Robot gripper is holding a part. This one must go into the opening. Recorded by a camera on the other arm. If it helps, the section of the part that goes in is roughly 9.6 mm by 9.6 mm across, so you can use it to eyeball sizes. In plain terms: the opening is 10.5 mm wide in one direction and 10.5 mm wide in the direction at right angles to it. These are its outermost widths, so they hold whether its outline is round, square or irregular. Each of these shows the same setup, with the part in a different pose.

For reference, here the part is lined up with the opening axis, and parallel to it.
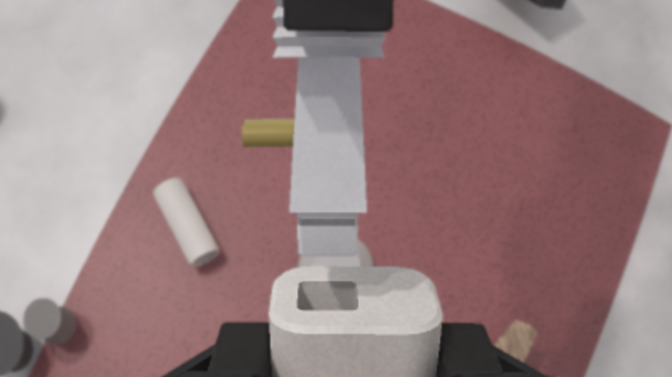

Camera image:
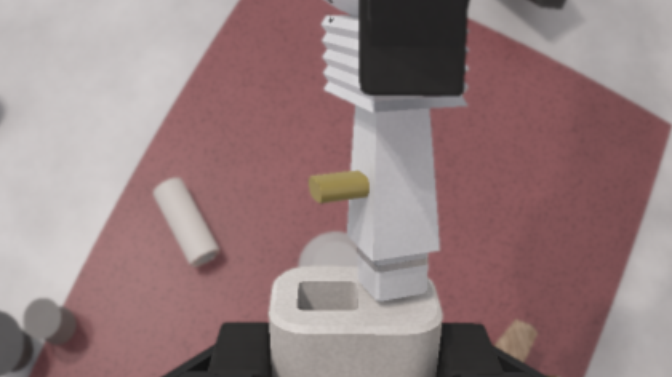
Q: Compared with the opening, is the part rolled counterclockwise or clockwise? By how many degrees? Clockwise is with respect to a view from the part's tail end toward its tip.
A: Counterclockwise, 18 deg
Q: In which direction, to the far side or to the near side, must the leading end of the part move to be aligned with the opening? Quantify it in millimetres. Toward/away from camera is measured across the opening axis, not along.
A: Near side, 1.2 mm
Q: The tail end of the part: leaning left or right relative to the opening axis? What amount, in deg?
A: Left, 3 deg
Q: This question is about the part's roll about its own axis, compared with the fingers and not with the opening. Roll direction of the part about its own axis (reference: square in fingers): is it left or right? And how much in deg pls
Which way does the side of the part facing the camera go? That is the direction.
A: Right, 18 deg
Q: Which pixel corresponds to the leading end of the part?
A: [391, 286]

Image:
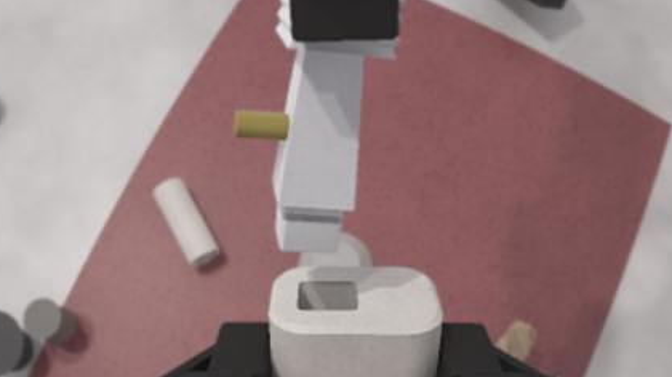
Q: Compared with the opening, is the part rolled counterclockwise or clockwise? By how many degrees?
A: Counterclockwise, 8 deg
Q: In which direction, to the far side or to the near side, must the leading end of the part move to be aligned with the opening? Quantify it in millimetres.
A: Near side, 0.2 mm
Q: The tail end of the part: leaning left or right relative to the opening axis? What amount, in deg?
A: Right, 7 deg
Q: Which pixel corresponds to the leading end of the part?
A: [305, 240]

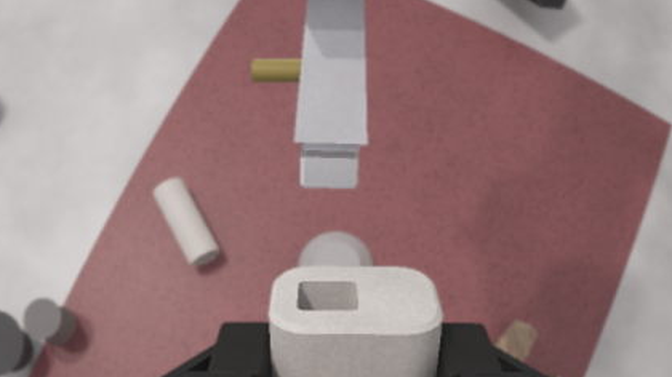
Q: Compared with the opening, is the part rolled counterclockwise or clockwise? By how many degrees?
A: Counterclockwise, 1 deg
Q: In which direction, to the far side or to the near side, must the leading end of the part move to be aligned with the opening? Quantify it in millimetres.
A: Near side, 10.2 mm
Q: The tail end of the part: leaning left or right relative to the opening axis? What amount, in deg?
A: Right, 2 deg
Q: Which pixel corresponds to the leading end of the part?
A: [328, 180]

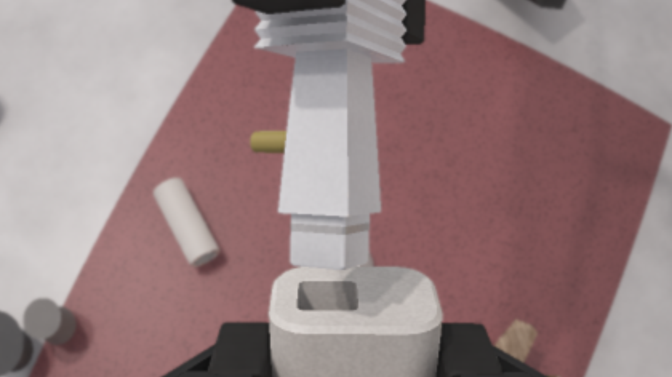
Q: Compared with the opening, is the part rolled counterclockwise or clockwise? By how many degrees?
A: Clockwise, 28 deg
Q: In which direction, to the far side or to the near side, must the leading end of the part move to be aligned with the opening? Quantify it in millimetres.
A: Far side, 6.6 mm
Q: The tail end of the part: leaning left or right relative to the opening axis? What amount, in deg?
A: Right, 1 deg
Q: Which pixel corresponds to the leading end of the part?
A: [329, 264]

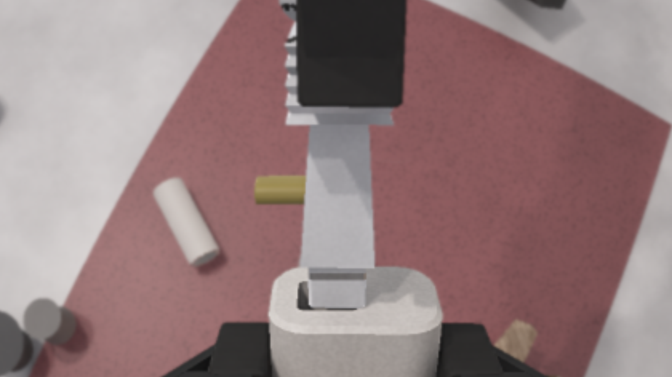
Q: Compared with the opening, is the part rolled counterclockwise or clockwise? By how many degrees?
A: 0 deg
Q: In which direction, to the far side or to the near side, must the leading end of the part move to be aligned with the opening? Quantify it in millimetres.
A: Far side, 0.1 mm
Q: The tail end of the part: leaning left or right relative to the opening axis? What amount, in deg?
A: 0 deg
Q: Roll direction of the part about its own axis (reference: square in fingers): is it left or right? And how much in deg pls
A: 0 deg
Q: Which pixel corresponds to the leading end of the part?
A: [336, 294]
